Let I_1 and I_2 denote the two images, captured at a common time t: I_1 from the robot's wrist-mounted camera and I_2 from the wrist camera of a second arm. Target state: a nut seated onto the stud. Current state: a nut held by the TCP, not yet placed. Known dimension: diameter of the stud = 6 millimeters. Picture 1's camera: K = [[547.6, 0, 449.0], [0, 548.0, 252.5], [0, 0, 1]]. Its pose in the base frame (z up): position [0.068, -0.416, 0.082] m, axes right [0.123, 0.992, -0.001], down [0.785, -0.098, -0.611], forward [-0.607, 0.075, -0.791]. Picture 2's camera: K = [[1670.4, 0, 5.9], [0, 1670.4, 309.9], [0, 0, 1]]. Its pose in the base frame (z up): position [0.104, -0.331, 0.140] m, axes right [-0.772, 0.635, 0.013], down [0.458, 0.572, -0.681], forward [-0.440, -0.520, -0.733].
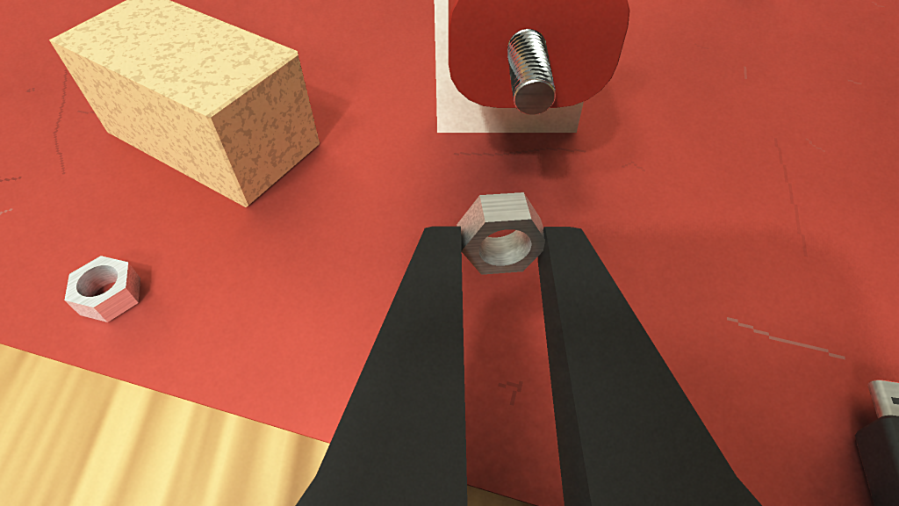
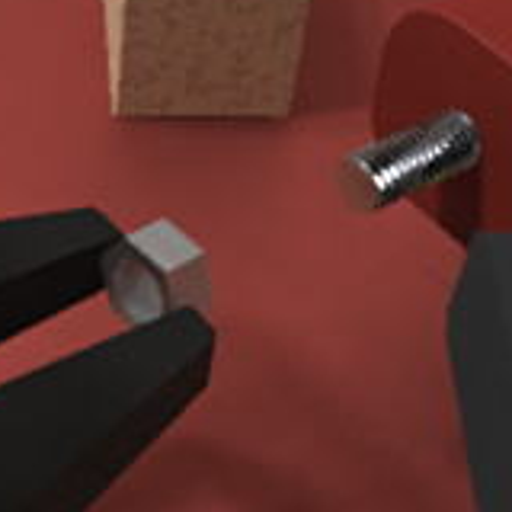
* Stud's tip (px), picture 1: x=534, y=98
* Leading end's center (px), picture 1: x=498, y=219
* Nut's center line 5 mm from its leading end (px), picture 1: x=505, y=247
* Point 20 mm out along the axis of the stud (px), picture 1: x=551, y=205
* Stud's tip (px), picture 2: x=355, y=186
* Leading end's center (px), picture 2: x=178, y=271
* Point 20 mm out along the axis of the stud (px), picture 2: x=181, y=267
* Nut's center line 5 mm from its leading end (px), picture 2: x=138, y=291
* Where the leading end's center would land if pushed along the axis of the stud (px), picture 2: x=307, y=211
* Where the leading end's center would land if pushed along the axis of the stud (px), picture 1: x=492, y=140
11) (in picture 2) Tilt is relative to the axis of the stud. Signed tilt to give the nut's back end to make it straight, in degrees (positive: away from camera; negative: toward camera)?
+7°
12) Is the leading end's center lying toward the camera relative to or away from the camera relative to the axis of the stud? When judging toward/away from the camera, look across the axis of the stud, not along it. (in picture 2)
Away
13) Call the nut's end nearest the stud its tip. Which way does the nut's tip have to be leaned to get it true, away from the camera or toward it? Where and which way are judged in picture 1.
Toward
